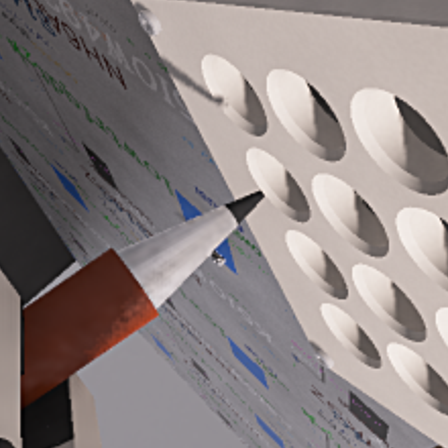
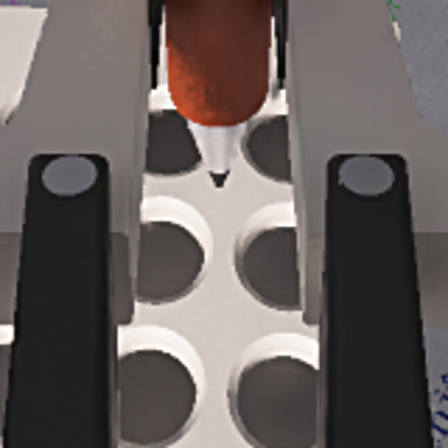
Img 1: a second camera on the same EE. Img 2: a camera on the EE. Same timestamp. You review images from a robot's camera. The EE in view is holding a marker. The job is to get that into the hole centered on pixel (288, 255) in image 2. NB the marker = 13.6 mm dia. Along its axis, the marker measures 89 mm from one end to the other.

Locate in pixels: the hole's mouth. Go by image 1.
(304, 116)
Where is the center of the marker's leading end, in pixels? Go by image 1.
(262, 193)
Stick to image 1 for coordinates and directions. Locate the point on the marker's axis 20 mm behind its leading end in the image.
(160, 264)
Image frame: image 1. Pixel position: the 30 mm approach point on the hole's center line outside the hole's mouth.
(145, 236)
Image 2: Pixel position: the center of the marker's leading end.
(219, 184)
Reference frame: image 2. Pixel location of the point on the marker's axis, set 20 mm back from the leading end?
(218, 106)
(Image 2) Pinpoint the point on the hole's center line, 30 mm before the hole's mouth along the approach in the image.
(299, 164)
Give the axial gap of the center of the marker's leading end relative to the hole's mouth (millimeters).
8.4
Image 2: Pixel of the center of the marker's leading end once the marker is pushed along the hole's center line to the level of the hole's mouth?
(219, 208)
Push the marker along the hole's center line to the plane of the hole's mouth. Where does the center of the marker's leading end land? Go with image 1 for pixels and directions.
(302, 162)
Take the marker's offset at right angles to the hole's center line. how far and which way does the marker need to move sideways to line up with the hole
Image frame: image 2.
11.0 mm right
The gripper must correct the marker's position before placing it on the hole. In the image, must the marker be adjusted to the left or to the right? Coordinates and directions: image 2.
To the right
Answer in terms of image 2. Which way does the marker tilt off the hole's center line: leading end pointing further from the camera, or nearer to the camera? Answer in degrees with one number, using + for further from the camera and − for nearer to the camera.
-6
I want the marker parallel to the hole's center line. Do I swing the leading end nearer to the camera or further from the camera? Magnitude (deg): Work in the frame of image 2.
6° further
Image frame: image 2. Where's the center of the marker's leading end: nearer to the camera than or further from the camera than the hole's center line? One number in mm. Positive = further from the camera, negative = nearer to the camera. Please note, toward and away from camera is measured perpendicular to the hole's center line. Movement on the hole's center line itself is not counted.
6.7
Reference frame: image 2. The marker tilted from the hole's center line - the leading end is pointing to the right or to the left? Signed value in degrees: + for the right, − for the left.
1
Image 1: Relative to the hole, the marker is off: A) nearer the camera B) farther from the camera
B
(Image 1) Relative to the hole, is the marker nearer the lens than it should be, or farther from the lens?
Farther
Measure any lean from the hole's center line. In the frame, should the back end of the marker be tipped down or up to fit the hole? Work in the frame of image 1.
down
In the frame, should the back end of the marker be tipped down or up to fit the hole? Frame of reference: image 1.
down
